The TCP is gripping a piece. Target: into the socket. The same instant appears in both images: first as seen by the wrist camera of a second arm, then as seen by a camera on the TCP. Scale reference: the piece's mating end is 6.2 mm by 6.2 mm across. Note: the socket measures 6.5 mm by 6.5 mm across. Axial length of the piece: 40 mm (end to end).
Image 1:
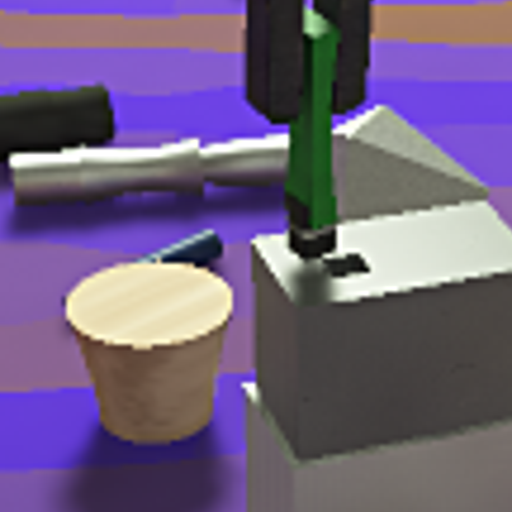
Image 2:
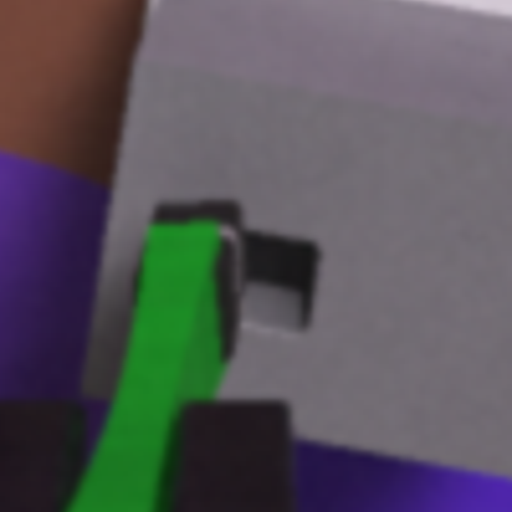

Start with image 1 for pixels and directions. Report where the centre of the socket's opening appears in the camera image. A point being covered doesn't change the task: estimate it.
[346, 265]
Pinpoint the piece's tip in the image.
[310, 249]
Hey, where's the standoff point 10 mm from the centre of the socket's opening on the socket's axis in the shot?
[346, 210]
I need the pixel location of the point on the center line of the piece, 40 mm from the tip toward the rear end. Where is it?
[309, 22]
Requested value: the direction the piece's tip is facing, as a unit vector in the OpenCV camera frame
[-0.04, 0.82, 0.57]
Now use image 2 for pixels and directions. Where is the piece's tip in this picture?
[201, 242]
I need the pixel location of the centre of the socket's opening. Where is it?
[268, 282]
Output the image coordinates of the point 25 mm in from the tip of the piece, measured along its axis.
[150, 456]
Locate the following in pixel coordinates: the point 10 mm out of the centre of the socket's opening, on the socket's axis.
[261, 348]
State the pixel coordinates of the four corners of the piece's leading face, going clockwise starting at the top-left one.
[153, 201], [241, 196], [249, 284], [161, 288]
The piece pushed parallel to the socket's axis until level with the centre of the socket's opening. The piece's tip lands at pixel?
[204, 228]
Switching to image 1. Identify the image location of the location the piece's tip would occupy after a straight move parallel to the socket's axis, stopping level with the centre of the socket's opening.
[310, 262]
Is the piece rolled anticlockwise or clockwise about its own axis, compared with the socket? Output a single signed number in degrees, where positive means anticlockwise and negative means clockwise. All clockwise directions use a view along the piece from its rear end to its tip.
14
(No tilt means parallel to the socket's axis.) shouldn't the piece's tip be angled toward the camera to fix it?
yes
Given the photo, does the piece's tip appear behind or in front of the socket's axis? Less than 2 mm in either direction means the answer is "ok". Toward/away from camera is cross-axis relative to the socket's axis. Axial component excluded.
ok
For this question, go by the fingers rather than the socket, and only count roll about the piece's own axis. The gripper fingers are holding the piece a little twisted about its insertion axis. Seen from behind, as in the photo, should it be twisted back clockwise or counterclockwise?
Clockwise
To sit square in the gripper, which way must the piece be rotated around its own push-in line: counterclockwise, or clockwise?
It must be rotated clockwise, by 5 degrees.
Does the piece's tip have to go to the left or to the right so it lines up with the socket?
Right
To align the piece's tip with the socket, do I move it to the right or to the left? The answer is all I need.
Right
